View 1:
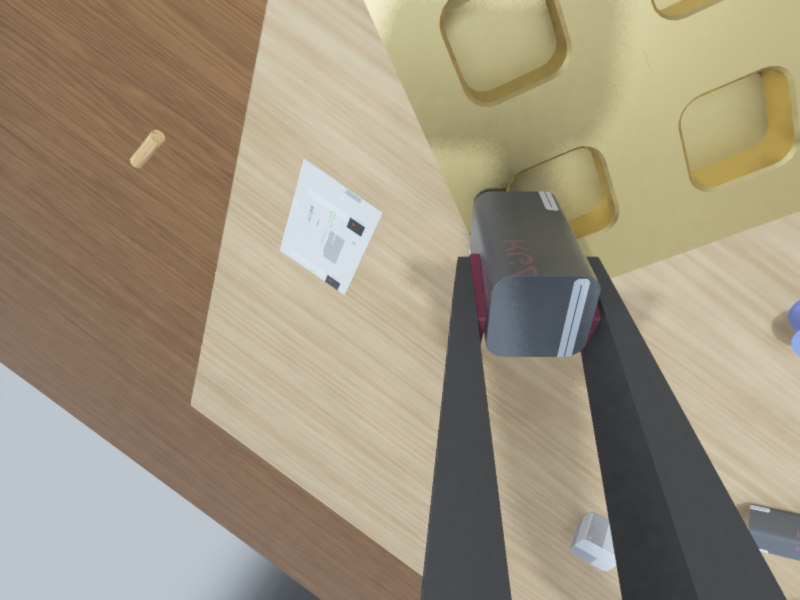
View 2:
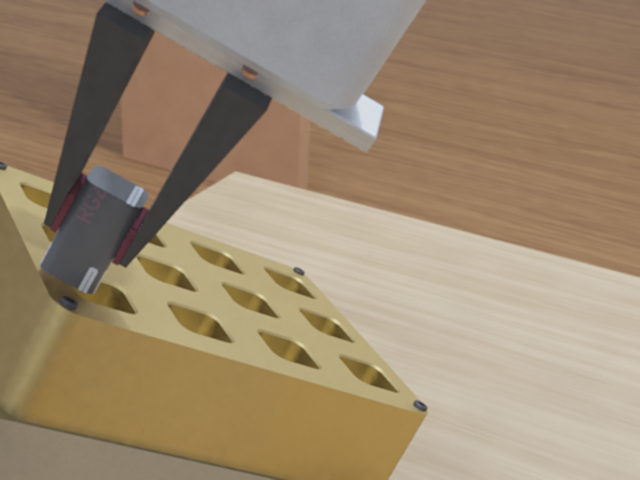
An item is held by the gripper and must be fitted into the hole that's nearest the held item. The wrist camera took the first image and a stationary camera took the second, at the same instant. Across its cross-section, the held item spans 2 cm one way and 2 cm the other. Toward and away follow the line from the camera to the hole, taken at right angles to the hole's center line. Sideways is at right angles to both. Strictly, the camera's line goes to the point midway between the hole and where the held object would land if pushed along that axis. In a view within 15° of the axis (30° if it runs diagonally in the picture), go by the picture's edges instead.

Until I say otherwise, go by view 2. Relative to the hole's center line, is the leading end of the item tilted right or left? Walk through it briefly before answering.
Leading end at (71, 271)
30 mm back along its center line: (112, 197)
If it were straight, that would be at (110, 193)
The difference has a component of 3.5 px right
At about 3.11 px/mm, that's 3.5 / 3.11 = 1.1 mm
Its back end leans asin(1.1 / 30) = 2° that way, so its leading end points left
Answer: left

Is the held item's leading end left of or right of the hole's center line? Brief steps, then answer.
Leading end at (71, 271), hole at (102, 292)
Gap along the axis ≈ 3.6 mm
Pushed straight in, it lands at (66, 280)
Its miss has a component of 36.6 px left
Scale that way ≈ 3.01 px/mm
Offset = 36.6 / 3.01 = 12.2 mm
Answer: left

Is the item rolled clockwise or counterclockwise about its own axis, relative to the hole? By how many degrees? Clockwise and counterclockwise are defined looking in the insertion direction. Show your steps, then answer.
Across its leading end, its midline runs from (44, 257) to (98, 285)
Matched to the hole, that would run from (43, 263) to (98, 279)
So it's rolled about 26° clockwise
Answer: clockwise, 26°

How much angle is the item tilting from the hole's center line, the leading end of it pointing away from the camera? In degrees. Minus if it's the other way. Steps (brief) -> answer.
Leading end at (71, 271)
30 mm back along its center line: (112, 197)
If it were straight, that would be at (110, 193)
The difference has a component of 2.1 px towards the camera
At about 0.78 px/mm, that's 2.1 / 0.78 = 2.7 mm
Its back end leans asin(2.7 / 30) = 5° that way, so its leading end points away from the camera
Answer: 5

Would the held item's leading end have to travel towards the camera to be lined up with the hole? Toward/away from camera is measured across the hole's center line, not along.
no

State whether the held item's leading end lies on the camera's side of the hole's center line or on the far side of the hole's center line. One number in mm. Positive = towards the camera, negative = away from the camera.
5.1
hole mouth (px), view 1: (563, 203)
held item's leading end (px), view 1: (512, 229)
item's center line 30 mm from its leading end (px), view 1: (536, 304)
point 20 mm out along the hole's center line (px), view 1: (583, 239)
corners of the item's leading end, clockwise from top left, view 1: (474, 191), (560, 191), (547, 263), (467, 263)
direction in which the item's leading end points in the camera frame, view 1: [0.00, -0.60, 0.80]
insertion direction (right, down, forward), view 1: [0.04, -0.53, 0.85]
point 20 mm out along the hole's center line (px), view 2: (127, 241)
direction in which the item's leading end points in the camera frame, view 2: [-0.51, 0.81, 0.28]
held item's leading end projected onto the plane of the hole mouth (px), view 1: (510, 222)

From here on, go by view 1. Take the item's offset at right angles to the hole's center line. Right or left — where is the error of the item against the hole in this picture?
Left

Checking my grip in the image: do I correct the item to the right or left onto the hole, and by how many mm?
Right, 13.2 mm
